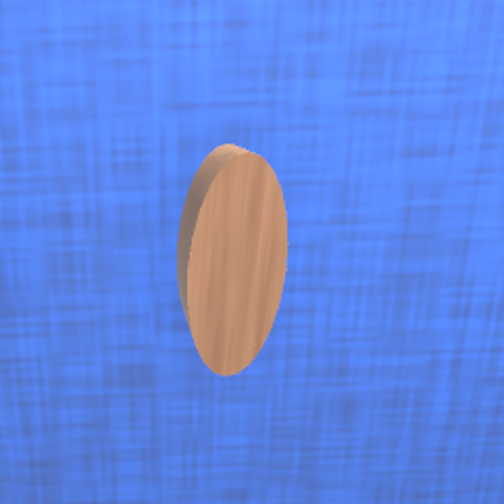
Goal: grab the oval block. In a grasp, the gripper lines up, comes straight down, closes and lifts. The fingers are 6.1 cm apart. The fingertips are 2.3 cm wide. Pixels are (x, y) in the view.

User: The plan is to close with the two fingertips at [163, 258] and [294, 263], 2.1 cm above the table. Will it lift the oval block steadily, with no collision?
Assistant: Yes
